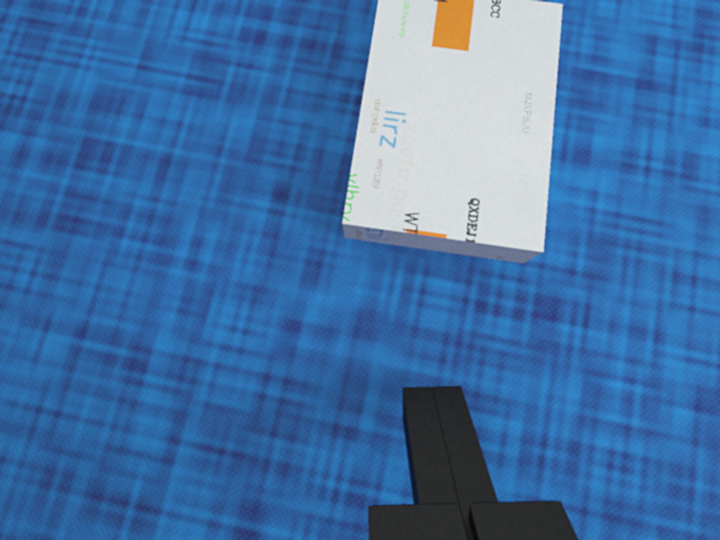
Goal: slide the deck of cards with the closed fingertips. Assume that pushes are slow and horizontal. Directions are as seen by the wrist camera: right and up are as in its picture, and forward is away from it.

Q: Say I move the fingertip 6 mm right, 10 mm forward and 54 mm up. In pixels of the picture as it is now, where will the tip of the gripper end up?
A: (443, 219)

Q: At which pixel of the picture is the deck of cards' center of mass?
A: (452, 122)

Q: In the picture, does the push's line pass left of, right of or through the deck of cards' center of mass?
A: Through it

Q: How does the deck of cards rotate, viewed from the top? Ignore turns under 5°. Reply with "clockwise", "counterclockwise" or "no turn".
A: no turn

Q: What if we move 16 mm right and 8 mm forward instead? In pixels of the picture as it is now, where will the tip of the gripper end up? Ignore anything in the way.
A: (476, 390)

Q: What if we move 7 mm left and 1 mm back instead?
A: (407, 397)
